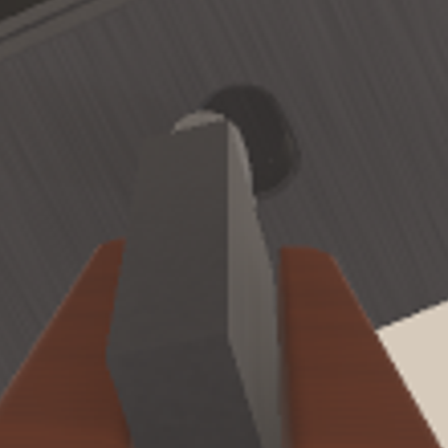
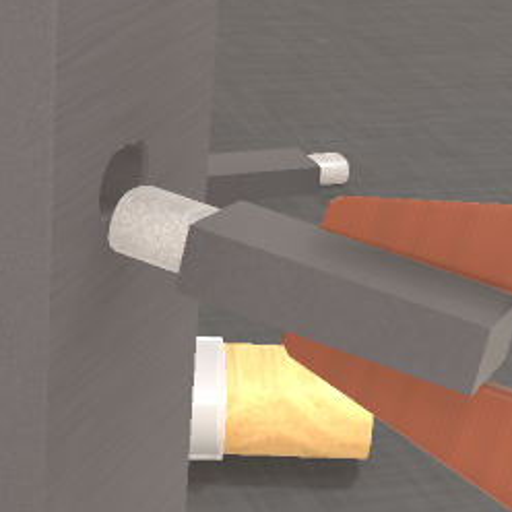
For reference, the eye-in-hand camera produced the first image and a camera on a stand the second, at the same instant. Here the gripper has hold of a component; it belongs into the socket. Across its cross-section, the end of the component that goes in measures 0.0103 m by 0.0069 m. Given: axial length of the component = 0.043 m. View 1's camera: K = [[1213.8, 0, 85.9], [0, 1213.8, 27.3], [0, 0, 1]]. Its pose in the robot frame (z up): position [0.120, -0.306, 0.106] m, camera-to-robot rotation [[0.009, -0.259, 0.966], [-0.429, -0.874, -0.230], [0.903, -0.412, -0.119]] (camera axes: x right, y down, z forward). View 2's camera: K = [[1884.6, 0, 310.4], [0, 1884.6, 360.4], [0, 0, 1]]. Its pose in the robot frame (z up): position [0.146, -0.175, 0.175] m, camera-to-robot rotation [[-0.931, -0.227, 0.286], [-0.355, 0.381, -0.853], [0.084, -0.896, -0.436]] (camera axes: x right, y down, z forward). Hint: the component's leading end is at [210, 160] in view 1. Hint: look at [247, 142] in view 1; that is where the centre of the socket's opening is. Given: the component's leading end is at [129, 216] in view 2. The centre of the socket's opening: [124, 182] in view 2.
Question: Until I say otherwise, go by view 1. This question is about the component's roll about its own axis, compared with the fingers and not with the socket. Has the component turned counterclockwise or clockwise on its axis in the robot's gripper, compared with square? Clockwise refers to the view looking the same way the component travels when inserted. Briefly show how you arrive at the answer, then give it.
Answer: Across its leading end, its midline runs from [176, 168] to [244, 152]
Square in the fingers, that would run from [175, 159] to [246, 162]
So it's rolled about 17° counterclockwise
Answer: Counterclockwise
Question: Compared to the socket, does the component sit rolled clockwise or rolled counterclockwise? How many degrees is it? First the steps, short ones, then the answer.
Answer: Across its leading end, its midline runs from [176, 168] to [244, 152]
Matched to the socket, that would run from [178, 173] to [243, 148]
So it's rolled about 8° clockwise
Answer: 8° clockwise
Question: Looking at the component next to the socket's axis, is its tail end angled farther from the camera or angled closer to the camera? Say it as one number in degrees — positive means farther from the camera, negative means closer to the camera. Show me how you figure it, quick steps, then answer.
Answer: Leading end at [210, 160]
30 mm back along its center line: [203, 335]
If it were straight, that would be at [249, 318]
The difference has a component of 6.3 px farther from the camera
At about 12.96 px/mm, that's 6.3 / 12.96 = 0.5 mm
Its tail end leans asin(0.5 / 30) = 1° that way, so its leading end points closer to the camera
Answer: 1
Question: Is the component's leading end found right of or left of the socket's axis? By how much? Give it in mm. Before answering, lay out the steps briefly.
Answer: Leading end at [210, 160], socket at [247, 142]
Gap along the axis ≈ 0.8 mm
Pushed straight in, it lands at [209, 157]
Its miss has a component of 40.2 px left
Scale that way ≈ 10.7 px/mm
Offset = 40.2 / 10.7 = 3.8 mm
Answer: 3.8 mm left
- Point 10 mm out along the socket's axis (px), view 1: [261, 183]
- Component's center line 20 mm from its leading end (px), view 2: [297, 275]
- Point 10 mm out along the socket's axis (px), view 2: [209, 201]
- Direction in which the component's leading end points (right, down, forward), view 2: [-0.91, -0.33, 0.24]
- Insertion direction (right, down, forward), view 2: [-0.93, -0.23, 0.29]
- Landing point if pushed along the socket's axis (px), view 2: [122, 215]
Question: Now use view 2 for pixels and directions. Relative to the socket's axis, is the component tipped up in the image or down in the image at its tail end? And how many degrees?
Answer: 6° down
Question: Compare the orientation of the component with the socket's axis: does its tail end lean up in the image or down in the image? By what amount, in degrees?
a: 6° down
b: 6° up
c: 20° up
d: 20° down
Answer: a
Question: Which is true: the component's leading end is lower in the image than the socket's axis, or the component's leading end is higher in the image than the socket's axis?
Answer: Lower
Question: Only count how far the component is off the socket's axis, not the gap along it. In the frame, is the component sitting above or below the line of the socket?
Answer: Below
